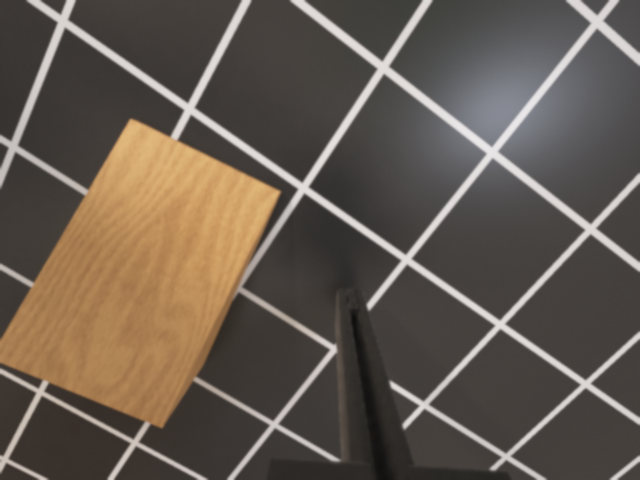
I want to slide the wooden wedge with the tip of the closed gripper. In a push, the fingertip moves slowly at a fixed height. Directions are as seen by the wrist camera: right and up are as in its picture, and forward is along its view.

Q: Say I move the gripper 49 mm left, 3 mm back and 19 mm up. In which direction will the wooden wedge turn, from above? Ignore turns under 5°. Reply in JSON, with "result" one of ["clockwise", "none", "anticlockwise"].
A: {"result": "anticlockwise"}
